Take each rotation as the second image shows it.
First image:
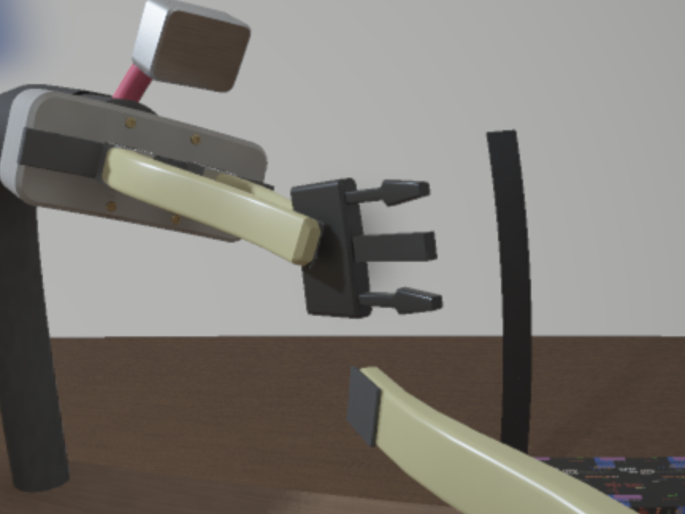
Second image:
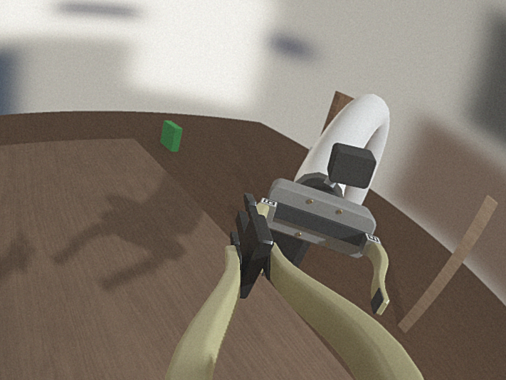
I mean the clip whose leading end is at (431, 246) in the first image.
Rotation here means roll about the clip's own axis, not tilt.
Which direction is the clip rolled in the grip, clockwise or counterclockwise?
clockwise
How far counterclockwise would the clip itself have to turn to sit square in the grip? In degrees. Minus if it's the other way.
18
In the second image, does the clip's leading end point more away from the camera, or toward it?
away
